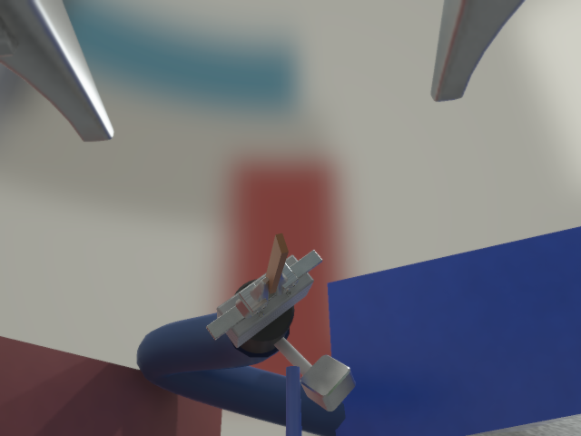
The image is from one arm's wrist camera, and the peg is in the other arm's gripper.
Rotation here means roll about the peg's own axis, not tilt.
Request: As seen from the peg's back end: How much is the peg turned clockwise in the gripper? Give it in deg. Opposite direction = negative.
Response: -21

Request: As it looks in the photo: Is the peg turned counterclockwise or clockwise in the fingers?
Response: Clockwise

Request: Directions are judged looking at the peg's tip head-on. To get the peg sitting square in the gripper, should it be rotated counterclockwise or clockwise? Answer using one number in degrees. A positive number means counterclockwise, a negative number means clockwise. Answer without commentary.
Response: 21

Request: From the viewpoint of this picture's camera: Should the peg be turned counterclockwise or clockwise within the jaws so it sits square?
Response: Counterclockwise
